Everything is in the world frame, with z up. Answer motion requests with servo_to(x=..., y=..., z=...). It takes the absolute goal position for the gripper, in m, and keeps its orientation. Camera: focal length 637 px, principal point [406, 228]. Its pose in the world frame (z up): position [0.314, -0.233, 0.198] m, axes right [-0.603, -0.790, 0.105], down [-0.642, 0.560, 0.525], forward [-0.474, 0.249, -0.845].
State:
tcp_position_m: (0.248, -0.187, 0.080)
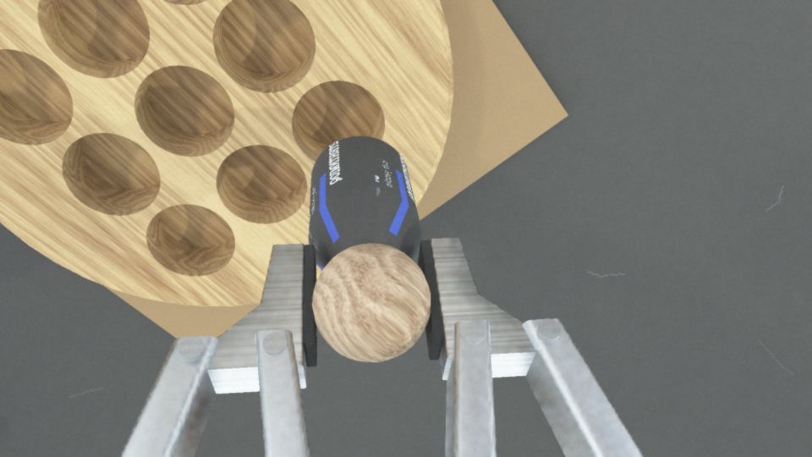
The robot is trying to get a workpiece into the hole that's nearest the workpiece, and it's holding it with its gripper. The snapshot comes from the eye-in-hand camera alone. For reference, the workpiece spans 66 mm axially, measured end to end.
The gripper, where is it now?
(0.248, -0.187, 0.080)
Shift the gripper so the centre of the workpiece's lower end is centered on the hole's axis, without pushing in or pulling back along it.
servo_to(x=0.257, y=-0.188, z=0.080)
